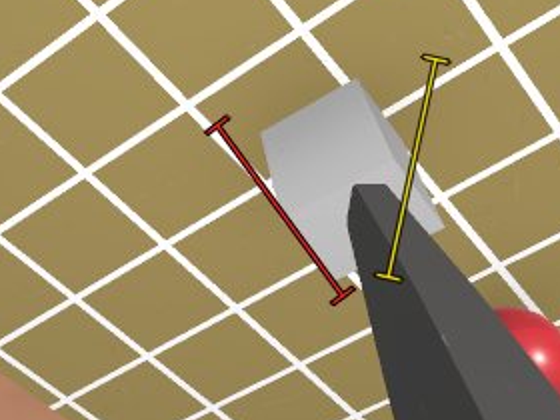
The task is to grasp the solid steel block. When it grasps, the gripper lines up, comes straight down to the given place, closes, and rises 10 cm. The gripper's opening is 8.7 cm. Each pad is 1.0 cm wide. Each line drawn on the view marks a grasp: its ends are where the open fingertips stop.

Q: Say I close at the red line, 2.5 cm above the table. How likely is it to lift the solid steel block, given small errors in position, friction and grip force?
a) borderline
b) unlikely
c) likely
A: c
